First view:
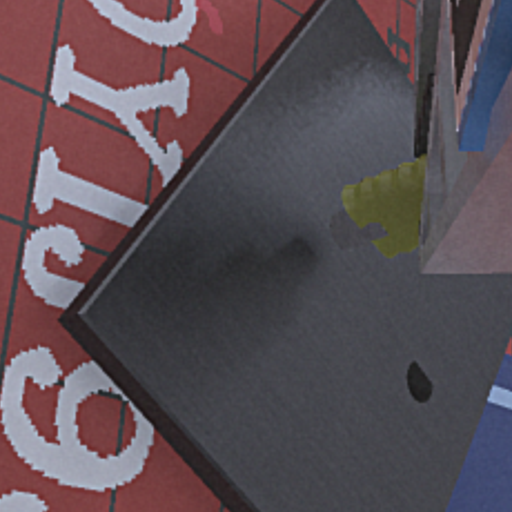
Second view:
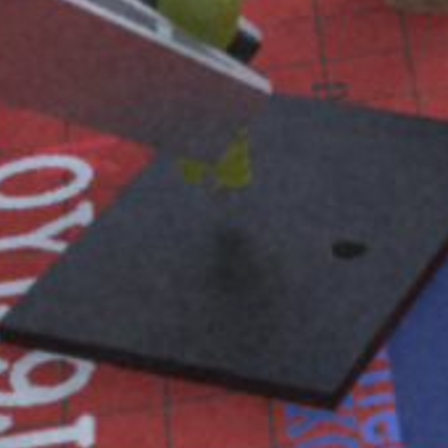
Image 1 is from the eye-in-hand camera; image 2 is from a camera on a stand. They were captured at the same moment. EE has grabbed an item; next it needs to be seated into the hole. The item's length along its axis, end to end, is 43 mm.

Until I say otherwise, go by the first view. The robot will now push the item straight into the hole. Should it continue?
No. Swing the item's back end 3° toward the bottom of the picture and 5° to the near side, pivoting on its leading end. Twist it 7° clockwise, as seen from its back end. Shift the item 23 mm toward the bottom of the picture and 13 mm to the far side. Then push it straight in.
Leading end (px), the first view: [342, 232]
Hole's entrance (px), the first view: [419, 381]
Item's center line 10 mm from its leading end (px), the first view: [401, 210]
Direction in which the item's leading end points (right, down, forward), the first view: [-0.78, 0.31, 0.54]
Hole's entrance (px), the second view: [349, 248]
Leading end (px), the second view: [218, 201]
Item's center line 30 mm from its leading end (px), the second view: [201, 46]
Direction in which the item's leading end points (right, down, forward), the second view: [-0.01, 0.89, 0.46]
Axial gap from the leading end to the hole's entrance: 3 mm
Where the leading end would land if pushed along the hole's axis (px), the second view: [220, 214]
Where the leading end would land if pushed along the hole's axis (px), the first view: [326, 236]
